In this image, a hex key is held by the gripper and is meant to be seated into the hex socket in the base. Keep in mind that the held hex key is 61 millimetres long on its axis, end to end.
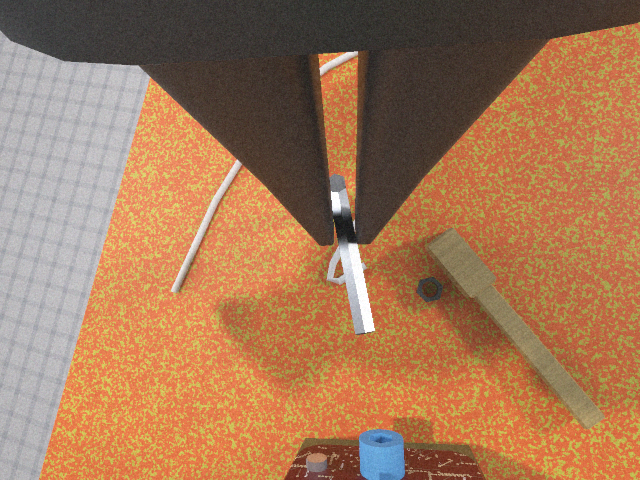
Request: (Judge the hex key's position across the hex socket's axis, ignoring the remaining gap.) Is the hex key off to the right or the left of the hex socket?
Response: It's off to the left.
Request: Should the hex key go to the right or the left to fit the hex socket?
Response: It should go to the right.
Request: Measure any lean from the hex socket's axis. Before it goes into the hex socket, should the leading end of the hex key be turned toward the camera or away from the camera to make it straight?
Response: away
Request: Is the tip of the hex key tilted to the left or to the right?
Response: The tip is tilted to the right.
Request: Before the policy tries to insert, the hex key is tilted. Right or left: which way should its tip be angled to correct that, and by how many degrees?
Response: Left, 9 degrees
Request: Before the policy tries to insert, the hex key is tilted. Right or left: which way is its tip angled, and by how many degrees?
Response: Right, 9 degrees
